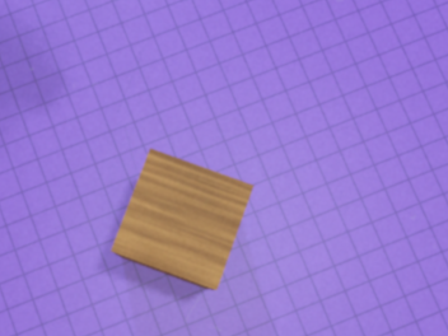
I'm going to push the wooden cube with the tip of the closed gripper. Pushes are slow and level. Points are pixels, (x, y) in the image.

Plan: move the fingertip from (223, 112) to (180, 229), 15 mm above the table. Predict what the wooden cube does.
It slides along with almost no turn.
